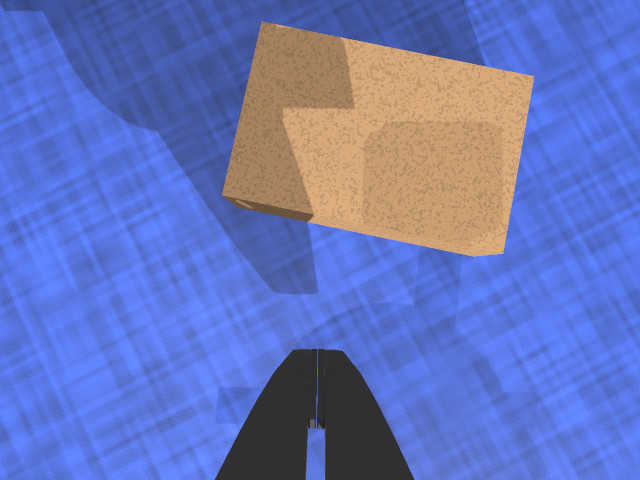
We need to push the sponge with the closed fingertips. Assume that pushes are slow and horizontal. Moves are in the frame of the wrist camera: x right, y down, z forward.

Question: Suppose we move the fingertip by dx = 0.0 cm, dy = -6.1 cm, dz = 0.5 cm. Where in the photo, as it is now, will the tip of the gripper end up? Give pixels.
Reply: [318, 180]

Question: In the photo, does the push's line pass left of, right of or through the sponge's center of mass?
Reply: Left of it

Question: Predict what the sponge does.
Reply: It slides, and turns clockwise by about 10° (seen from above).

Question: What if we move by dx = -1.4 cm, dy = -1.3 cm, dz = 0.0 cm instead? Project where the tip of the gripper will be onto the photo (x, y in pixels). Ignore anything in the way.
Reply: [276, 317]
